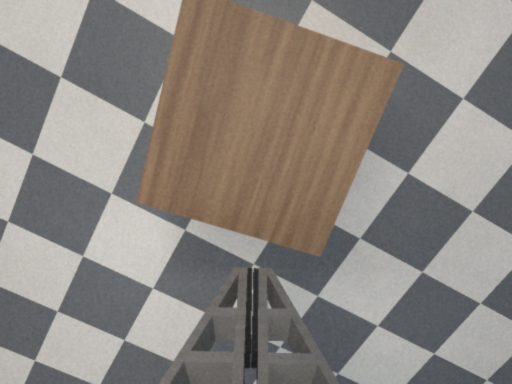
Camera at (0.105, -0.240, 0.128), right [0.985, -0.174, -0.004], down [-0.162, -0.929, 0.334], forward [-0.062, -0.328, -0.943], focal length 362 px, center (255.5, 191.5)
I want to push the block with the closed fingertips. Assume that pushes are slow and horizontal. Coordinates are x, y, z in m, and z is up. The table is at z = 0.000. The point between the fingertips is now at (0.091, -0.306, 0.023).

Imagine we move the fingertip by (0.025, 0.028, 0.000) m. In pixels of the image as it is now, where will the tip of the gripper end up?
(318, 188)

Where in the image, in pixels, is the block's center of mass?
(260, 126)

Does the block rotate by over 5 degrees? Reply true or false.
true

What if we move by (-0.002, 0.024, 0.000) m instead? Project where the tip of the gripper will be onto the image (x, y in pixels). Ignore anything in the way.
(232, 214)

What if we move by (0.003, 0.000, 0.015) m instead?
(260, 305)

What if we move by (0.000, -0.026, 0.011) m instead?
(266, 364)

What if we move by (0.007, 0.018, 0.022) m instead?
(265, 261)

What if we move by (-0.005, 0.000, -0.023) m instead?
(241, 248)
